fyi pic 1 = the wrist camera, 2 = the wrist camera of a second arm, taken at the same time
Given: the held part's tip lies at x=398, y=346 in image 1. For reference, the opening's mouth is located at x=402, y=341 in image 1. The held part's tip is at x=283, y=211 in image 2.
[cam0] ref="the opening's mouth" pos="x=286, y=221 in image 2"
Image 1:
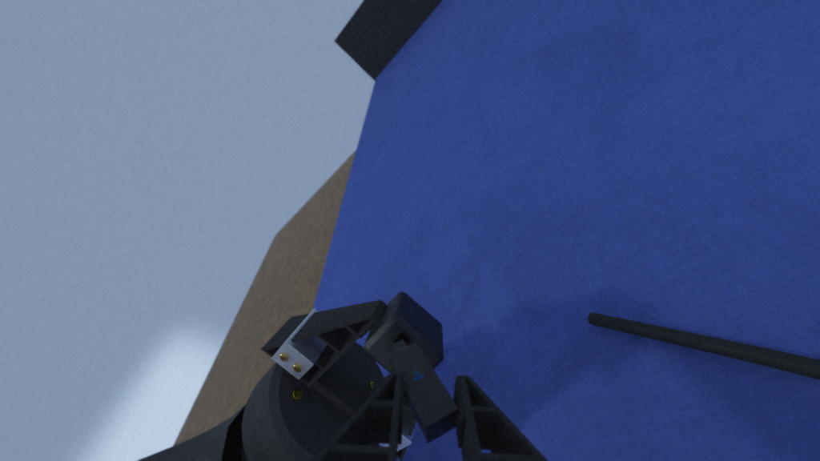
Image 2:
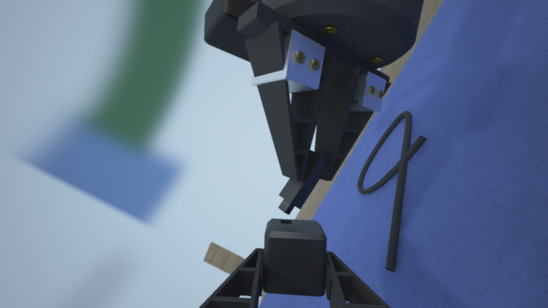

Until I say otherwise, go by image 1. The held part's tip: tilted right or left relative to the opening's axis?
left
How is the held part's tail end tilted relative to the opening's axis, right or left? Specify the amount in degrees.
right, 32 degrees
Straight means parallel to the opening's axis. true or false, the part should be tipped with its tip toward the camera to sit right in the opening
false
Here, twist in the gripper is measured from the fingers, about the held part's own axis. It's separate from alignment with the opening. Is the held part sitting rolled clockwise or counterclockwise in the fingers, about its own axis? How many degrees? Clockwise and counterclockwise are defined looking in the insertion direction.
counterclockwise, 10 degrees
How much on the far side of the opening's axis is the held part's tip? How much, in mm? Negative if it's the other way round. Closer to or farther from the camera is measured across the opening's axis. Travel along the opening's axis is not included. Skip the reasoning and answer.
-0.8
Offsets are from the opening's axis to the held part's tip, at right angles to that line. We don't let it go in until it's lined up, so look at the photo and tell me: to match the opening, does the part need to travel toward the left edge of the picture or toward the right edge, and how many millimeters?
Toward the right edge, 1.3 mm
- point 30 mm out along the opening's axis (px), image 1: x=392, y=395
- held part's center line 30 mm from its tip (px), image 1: x=438, y=417
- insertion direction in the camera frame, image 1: [0.08, -0.19, 0.98]
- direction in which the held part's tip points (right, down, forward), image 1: [-0.42, -0.40, 0.81]
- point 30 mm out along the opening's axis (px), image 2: x=288, y=161
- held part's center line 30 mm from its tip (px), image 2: x=316, y=161
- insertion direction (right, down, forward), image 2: [-0.03, 1.00, 0.02]
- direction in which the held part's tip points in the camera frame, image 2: [-0.56, 0.82, -0.10]
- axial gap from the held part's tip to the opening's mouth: 5.1 mm
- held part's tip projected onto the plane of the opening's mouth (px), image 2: x=283, y=221
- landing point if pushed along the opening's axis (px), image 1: x=399, y=339
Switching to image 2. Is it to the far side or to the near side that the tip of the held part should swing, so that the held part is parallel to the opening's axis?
far side
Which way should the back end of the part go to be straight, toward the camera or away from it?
Toward the camera, by 10°.
